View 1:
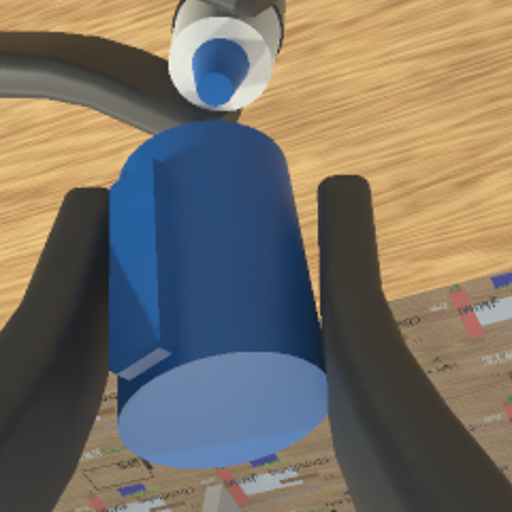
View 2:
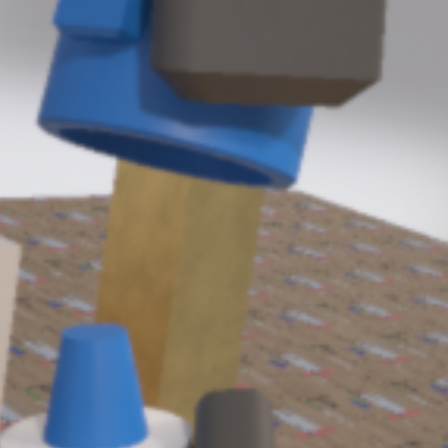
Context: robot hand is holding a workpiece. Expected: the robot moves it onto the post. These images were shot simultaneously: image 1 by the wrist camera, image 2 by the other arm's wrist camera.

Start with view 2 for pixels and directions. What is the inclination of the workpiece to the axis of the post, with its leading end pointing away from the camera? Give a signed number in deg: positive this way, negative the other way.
-13
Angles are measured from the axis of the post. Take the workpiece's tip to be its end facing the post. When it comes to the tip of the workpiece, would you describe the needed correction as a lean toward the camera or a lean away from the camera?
Away
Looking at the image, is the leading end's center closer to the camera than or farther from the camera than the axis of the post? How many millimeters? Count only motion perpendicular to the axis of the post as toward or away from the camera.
1.1 mm farther
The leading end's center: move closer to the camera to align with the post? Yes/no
yes
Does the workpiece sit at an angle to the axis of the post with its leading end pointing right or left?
left
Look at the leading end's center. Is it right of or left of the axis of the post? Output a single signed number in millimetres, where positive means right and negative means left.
5.4
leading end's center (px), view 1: (204, 179)
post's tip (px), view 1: (214, 89)
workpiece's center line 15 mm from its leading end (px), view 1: (215, 290)
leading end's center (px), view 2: (166, 157)
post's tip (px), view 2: (94, 331)
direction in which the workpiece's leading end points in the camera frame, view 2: [-0.21, 0.96, -0.16]
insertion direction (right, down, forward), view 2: [0.00, 0.99, 0.10]
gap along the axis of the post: 12.4 mm
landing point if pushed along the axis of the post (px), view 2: (168, 325)
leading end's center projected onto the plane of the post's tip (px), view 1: (215, 128)
